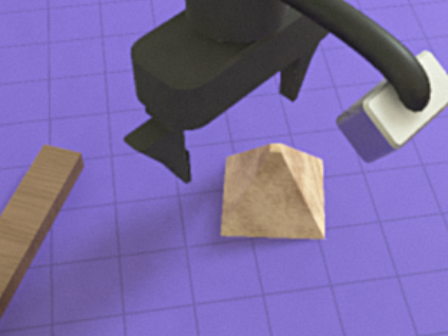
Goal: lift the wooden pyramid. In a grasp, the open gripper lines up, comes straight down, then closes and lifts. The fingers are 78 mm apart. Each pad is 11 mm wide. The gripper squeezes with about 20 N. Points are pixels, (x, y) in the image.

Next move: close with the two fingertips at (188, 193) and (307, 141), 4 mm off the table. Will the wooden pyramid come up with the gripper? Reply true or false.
false
